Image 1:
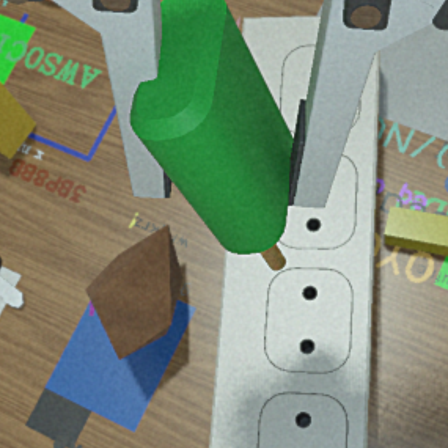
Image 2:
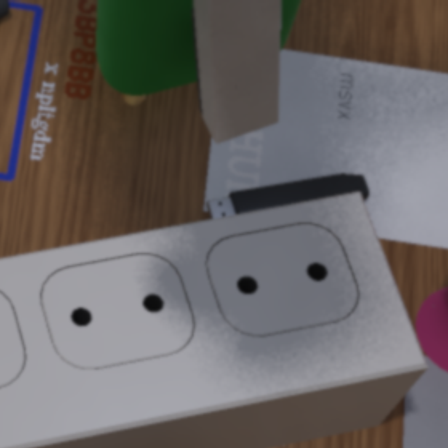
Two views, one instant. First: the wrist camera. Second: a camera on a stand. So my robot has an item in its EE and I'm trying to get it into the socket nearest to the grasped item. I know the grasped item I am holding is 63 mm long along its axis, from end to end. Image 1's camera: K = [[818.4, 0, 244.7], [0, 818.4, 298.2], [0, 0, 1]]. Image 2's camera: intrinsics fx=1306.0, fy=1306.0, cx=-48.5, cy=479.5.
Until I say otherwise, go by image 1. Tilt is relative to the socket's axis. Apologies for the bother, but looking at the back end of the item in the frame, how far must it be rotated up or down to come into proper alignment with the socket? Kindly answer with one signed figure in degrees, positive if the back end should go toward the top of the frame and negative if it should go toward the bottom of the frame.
-11°
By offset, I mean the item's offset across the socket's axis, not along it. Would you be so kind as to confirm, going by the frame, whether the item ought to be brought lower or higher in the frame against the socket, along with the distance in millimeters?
Lower, 1 mm
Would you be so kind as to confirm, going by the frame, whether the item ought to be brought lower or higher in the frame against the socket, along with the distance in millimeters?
Lower, 1 mm
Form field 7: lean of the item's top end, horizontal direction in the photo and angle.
Left, 11°
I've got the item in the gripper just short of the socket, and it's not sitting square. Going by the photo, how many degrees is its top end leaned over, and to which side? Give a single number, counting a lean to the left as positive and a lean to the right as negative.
11°
